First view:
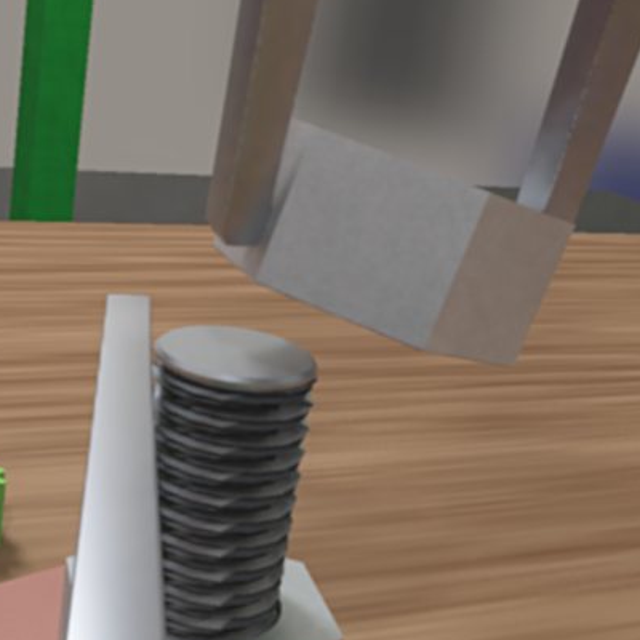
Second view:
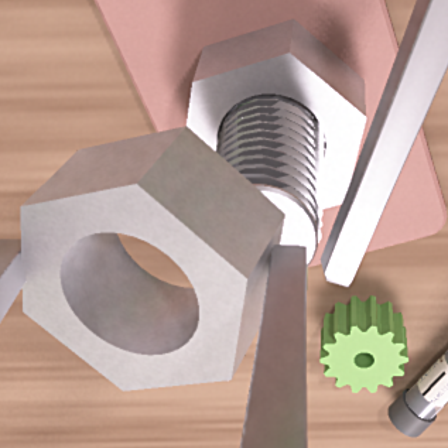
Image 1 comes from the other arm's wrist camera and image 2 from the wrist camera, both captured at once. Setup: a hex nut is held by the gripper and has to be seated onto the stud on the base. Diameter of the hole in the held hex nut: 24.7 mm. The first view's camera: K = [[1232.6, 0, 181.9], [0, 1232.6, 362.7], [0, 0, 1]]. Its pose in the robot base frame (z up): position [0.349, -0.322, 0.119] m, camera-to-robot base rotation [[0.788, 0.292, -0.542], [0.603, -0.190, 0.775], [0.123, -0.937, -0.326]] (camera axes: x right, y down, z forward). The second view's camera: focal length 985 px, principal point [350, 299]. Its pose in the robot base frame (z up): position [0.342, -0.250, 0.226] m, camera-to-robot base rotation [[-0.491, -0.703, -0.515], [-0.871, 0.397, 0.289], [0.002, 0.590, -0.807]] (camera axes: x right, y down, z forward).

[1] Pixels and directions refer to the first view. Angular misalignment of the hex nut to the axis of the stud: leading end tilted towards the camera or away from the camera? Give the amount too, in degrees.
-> 8° towards
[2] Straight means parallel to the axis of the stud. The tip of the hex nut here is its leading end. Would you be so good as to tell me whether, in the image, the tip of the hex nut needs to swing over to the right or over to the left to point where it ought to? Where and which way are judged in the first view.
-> It needs to swing 12° over to the right.
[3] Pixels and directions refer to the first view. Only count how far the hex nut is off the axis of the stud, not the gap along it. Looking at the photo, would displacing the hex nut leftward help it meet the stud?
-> Yes
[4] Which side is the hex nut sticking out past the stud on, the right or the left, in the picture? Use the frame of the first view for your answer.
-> right
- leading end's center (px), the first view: [357, 305]
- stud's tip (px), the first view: [236, 350]
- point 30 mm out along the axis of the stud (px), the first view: [267, 136]
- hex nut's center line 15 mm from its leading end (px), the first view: [399, 202]
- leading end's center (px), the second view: [177, 231]
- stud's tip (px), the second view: [258, 239]
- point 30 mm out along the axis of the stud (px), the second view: [245, 336]
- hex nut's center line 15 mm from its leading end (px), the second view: [142, 278]
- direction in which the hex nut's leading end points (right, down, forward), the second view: [0.25, -0.57, 0.78]
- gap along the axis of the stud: 9 mm
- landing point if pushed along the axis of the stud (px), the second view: [183, 206]
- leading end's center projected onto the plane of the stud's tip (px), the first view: [347, 366]
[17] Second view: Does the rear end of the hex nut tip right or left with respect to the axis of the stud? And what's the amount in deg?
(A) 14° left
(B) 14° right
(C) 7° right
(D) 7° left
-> A
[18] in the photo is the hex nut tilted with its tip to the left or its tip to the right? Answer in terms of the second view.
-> right
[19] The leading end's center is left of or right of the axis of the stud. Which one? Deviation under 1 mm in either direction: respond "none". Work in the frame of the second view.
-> left
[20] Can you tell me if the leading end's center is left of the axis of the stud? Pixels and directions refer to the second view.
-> yes
